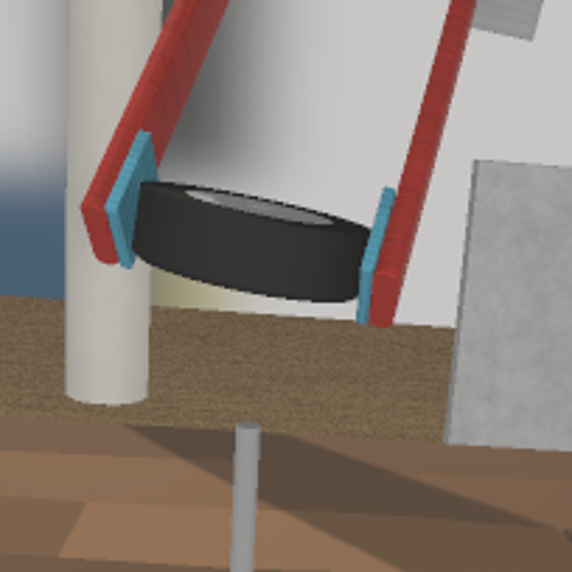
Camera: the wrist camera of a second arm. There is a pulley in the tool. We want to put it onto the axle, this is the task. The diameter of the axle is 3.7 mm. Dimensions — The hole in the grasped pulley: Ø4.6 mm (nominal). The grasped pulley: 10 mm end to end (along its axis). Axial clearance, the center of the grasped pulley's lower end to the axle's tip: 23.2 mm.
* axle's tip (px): (248, 425)
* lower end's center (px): (248, 273)
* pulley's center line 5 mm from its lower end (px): (254, 239)
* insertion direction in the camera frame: [-0.08, 0.95, 0.29]
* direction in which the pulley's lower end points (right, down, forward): [-0.21, 0.93, 0.29]
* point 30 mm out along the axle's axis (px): (257, 226)
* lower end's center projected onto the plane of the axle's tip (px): (241, 426)
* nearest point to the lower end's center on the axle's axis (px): (255, 273)
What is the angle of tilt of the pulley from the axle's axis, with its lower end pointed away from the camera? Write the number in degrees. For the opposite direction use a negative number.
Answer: +1
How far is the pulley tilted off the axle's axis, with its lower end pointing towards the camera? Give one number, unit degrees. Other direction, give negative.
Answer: -1
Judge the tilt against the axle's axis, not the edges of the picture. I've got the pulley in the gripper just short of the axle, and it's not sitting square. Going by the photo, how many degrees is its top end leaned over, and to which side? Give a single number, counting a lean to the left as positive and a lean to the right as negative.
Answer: -7°
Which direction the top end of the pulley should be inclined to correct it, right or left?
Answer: It should be inclined to the left.
